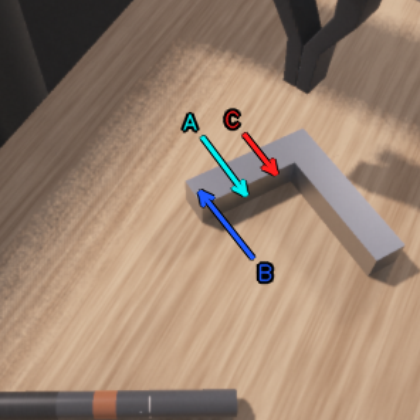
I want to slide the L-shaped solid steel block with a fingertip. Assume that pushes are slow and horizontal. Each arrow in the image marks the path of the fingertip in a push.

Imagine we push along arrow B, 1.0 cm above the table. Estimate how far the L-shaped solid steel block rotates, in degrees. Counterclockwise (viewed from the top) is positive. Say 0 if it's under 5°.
-20
